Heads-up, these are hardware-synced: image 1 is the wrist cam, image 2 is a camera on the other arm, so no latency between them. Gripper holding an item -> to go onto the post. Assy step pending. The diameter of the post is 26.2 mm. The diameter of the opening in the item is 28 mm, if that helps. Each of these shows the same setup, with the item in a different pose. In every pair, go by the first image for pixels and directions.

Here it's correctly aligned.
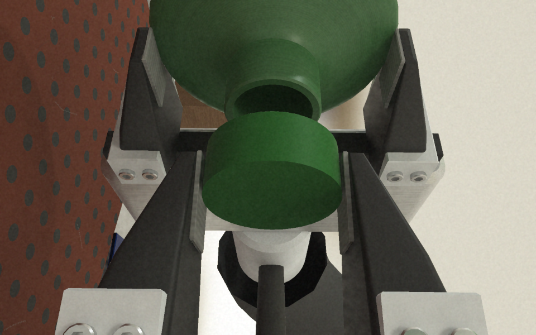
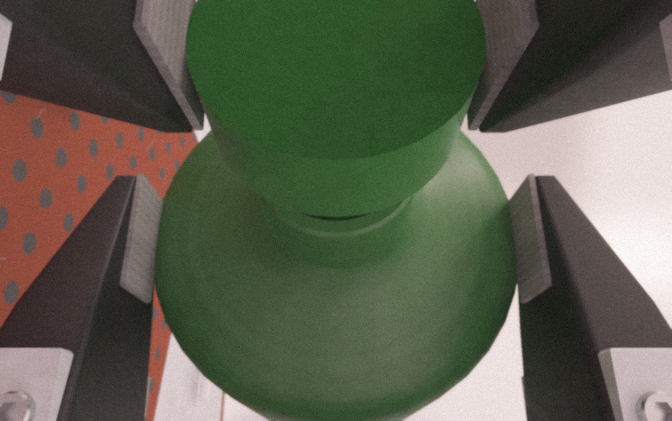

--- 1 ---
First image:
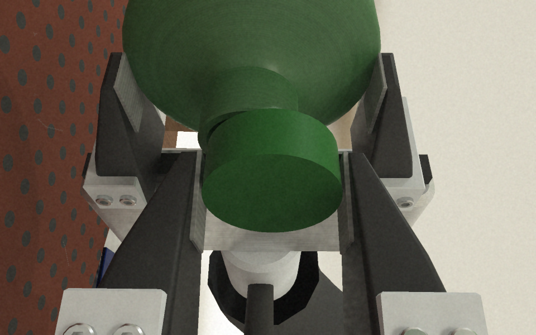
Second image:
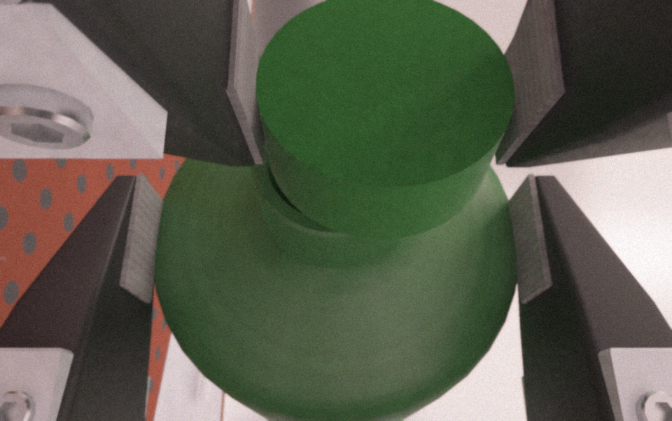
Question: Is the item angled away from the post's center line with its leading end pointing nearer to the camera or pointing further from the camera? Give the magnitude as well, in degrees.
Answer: Further, 4°
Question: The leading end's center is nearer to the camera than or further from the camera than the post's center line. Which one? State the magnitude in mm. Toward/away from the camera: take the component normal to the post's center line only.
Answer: Nearer, 0.8 mm
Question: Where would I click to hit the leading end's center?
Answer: (272, 154)
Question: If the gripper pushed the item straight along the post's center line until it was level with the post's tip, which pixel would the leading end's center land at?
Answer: (272, 142)

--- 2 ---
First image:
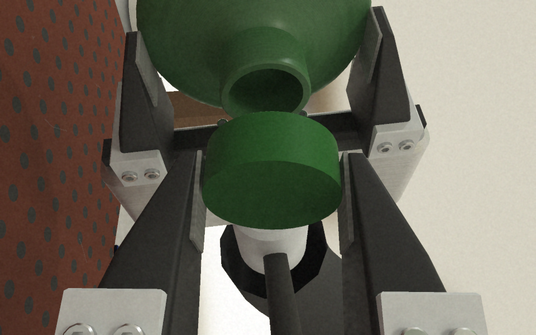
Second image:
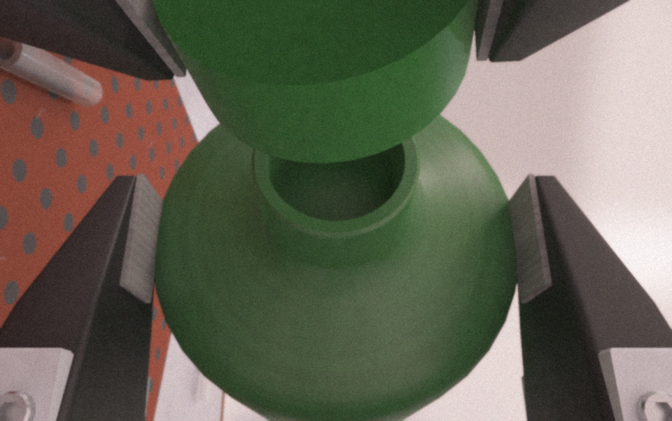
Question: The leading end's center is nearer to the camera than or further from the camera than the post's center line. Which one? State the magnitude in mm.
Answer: Nearer, 2.5 mm
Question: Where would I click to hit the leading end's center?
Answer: (272, 153)
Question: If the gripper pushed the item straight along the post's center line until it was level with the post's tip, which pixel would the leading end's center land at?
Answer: (263, 91)

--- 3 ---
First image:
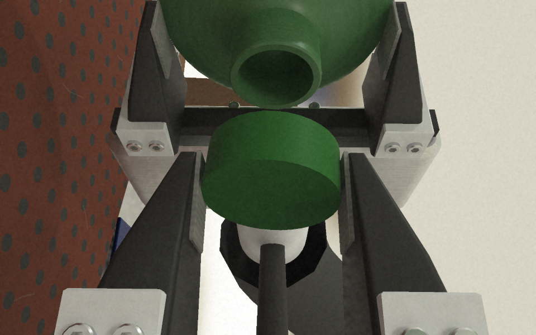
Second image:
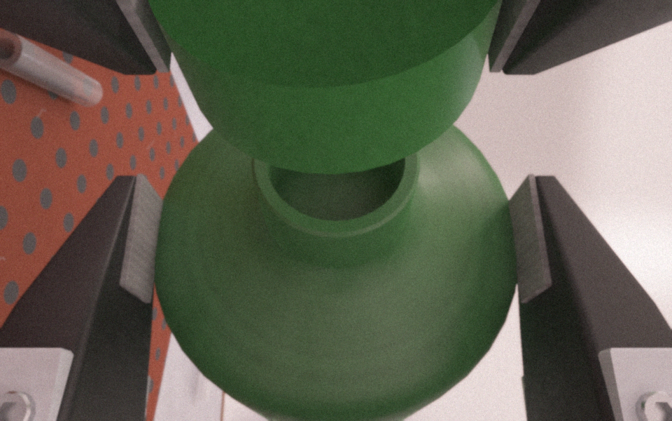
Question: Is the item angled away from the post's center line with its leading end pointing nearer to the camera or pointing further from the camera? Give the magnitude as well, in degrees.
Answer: 0°
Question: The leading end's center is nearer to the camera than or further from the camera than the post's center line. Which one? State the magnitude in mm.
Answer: Further, 0.8 mm
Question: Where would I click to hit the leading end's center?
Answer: (274, 153)
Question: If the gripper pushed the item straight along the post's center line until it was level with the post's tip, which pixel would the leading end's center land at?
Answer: (274, 81)

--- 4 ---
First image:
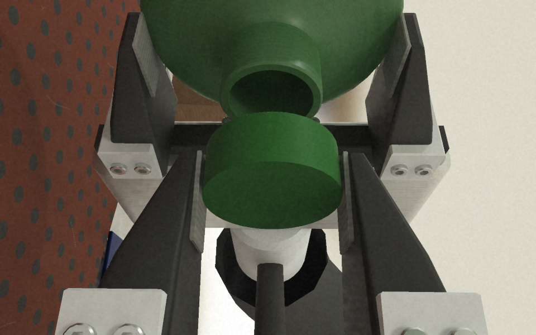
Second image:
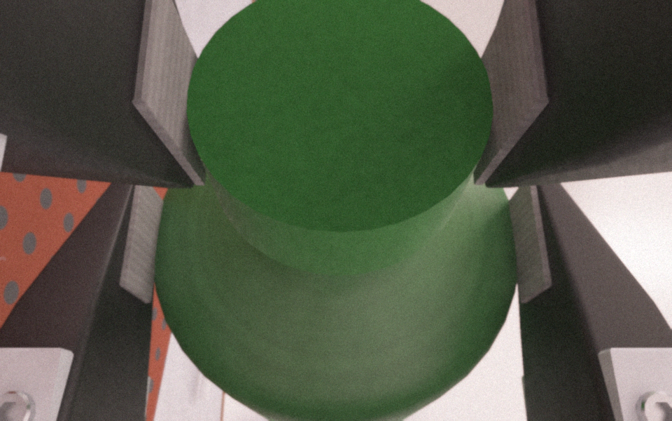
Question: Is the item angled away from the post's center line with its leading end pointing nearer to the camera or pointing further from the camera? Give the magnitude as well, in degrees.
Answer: 0°
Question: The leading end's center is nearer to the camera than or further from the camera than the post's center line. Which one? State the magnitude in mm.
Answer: Further, 6.6 mm
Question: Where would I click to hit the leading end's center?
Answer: (272, 153)
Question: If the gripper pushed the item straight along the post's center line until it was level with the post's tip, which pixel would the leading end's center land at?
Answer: (272, 118)
